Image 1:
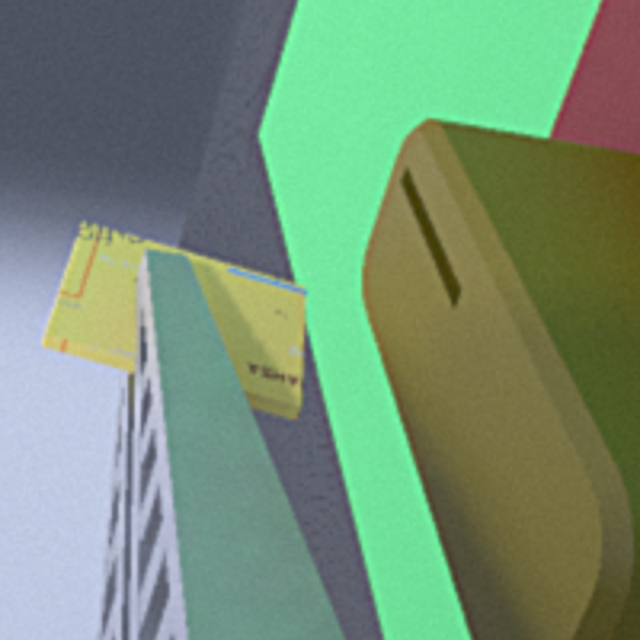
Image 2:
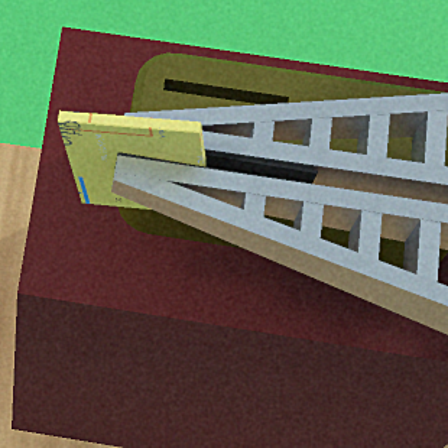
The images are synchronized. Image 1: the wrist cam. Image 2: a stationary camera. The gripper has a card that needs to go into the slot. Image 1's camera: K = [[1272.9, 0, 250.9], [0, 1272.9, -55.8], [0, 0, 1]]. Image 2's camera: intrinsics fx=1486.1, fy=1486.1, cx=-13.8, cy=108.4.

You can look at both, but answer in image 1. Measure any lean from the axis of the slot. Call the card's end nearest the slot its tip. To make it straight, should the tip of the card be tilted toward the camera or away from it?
The tip should be tilted 8° away from the camera.

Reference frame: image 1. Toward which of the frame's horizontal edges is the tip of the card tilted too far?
Toward the bottom edge

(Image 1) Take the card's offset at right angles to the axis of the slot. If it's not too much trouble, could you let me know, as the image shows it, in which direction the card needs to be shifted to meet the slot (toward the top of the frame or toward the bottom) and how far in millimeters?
Toward the top of the frame, 15.6 mm

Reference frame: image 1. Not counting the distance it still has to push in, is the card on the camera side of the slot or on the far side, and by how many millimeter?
On the far side, 26.6 mm.

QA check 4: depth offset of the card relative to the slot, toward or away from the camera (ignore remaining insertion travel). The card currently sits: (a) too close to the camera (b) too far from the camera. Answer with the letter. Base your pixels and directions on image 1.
b

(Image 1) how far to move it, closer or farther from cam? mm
closer, 26.6 mm
